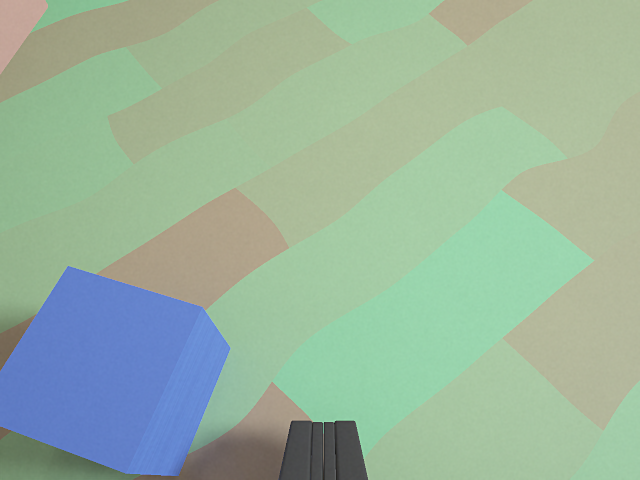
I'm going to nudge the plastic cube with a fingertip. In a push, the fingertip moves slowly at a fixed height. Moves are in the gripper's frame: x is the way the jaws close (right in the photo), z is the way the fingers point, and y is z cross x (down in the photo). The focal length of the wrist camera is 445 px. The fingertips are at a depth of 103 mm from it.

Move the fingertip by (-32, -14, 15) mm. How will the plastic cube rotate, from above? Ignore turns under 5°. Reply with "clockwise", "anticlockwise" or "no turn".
anticlockwise

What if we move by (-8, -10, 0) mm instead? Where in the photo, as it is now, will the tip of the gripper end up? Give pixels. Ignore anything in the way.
(287, 410)
